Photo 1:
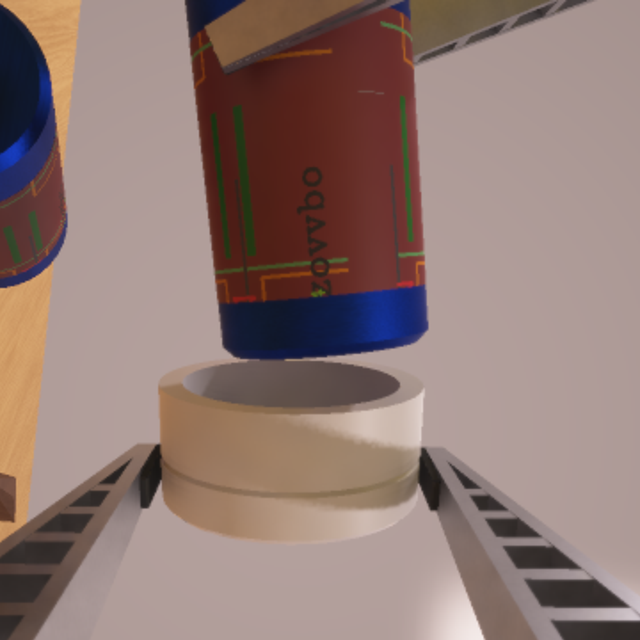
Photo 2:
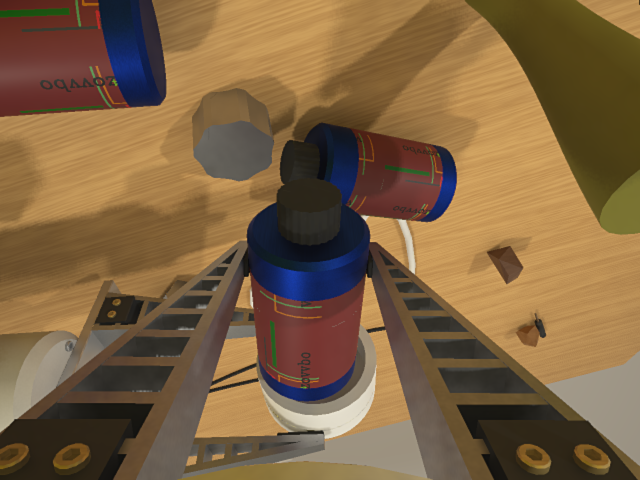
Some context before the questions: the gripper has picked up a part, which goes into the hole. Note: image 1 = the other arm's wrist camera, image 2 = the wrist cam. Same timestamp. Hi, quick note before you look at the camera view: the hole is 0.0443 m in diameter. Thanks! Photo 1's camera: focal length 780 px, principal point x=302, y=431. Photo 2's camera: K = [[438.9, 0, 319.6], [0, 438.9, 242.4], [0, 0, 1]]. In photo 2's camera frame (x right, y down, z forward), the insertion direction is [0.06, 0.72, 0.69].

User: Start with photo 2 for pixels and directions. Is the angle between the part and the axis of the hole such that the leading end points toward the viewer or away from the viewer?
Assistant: toward
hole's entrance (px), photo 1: x=291, y=380
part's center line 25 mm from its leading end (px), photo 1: x=314, y=216
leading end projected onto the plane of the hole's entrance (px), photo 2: x=308, y=370
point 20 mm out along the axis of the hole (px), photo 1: x=292, y=281
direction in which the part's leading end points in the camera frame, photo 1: [0.09, 0.98, 0.20]
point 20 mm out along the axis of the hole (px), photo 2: x=312, y=330
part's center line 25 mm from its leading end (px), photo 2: x=307, y=321
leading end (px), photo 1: x=325, y=347
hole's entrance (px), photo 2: x=316, y=356
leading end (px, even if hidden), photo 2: x=307, y=361
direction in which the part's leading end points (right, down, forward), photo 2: [-0.03, 0.79, 0.61]
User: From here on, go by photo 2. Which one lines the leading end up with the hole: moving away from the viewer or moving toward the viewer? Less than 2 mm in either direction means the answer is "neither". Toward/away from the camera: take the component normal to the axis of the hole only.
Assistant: away
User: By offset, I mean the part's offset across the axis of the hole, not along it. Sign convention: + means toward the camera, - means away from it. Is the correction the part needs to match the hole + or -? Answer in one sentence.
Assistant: The correction is -.
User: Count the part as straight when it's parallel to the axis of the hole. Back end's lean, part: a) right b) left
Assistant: a
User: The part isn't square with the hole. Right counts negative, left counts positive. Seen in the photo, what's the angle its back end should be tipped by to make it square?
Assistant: 6°
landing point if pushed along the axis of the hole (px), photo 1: x=324, y=384
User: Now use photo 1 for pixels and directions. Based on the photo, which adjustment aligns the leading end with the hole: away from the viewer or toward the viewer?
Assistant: away
